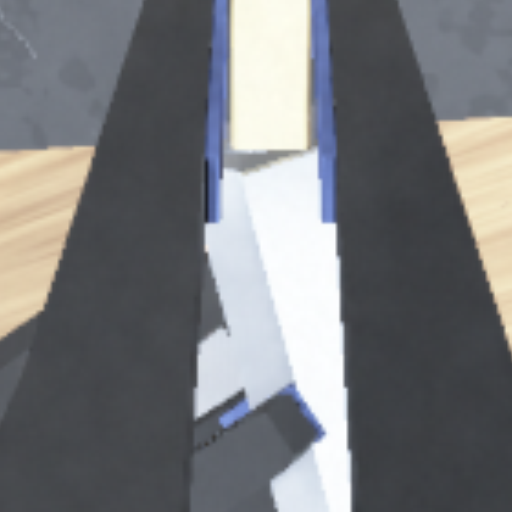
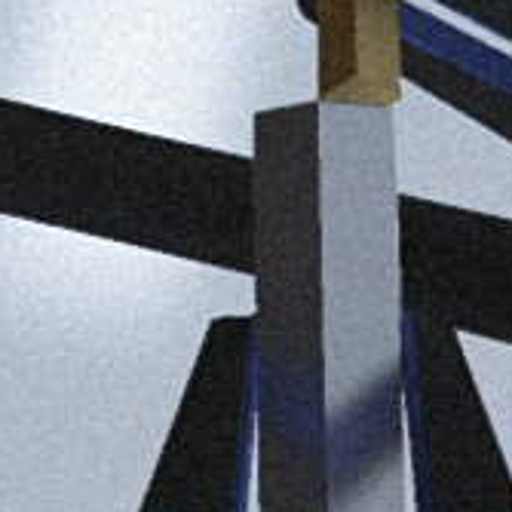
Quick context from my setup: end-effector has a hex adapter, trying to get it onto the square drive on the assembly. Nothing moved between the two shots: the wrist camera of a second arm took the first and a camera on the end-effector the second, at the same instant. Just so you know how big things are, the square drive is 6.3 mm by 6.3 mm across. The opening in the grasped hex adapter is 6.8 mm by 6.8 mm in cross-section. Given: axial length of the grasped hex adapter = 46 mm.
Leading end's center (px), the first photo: (267, 135)
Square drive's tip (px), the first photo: (270, 126)
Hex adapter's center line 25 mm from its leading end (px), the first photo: (336, 397)
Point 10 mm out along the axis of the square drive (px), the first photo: (270, 224)
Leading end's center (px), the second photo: (325, 117)
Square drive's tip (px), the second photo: (358, 100)
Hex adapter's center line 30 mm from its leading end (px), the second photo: (332, 428)
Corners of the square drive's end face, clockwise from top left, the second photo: (314, 102), (356, 74), (403, 98), (361, 124)
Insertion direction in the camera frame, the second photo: [0.00, -0.86, 0.51]
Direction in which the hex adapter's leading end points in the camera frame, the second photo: [-0.02, -0.98, 0.18]
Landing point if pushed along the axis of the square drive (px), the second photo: (324, 81)
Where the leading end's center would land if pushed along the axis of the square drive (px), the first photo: (267, 94)
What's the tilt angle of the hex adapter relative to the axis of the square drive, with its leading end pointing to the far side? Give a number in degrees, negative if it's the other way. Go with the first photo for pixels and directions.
15
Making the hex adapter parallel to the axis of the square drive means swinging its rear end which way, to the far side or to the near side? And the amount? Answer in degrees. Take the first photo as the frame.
Far side, 15°
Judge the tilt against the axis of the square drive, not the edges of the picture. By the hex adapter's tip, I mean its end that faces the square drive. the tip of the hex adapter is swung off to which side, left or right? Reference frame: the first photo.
left
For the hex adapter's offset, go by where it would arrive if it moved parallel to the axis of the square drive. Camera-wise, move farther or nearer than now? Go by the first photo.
Nearer
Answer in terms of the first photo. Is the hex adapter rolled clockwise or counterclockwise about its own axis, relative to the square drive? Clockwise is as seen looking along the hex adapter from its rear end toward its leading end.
Counterclockwise
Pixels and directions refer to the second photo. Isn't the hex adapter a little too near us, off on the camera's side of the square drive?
Yes
